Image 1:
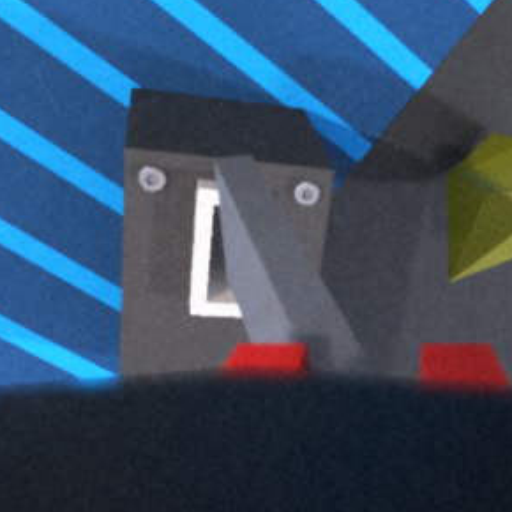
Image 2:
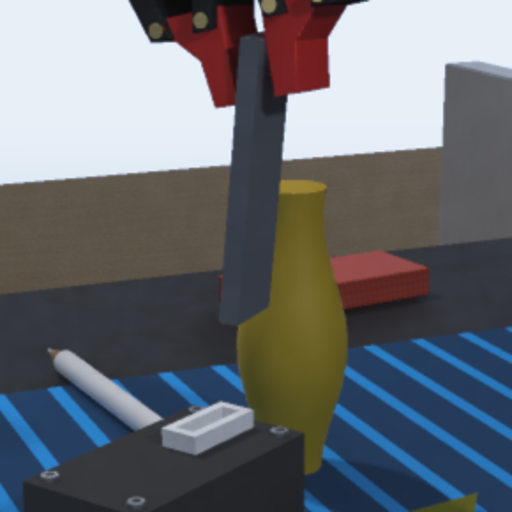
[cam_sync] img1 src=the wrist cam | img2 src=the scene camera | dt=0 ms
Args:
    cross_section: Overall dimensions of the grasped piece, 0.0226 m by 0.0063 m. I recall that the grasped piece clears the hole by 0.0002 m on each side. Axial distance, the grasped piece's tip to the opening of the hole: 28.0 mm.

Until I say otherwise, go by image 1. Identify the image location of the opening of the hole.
(225, 256)
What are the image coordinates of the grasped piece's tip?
(238, 218)
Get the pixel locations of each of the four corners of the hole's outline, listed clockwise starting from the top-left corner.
(213, 204), (246, 207), (236, 304), (205, 303)
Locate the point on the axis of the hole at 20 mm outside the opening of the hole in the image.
(231, 299)
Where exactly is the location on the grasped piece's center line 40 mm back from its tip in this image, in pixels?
(289, 330)
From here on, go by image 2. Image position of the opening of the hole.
(208, 418)
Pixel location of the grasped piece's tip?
(244, 314)
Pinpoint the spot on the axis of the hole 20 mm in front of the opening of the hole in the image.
(207, 356)
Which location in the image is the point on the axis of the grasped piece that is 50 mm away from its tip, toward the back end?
(257, 156)
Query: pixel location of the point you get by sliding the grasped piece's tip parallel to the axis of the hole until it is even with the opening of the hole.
(244, 400)
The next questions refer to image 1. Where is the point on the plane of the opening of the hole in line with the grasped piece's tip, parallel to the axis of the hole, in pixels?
(228, 165)
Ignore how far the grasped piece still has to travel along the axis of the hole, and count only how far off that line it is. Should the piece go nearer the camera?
No
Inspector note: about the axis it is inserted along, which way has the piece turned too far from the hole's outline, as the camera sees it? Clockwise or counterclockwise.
counterclockwise
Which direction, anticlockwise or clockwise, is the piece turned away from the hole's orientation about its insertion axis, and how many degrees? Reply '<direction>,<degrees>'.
anticlockwise,10
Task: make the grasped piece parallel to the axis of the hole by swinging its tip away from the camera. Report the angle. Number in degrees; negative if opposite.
1
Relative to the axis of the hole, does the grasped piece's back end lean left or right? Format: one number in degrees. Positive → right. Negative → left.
6
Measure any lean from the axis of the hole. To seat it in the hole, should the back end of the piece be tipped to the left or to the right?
left
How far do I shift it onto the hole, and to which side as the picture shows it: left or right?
3.7 mm to the left
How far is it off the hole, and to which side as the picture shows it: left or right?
3.7 mm to the right
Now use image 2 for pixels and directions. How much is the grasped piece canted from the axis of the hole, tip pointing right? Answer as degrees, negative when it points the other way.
-5
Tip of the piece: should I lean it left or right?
Right.
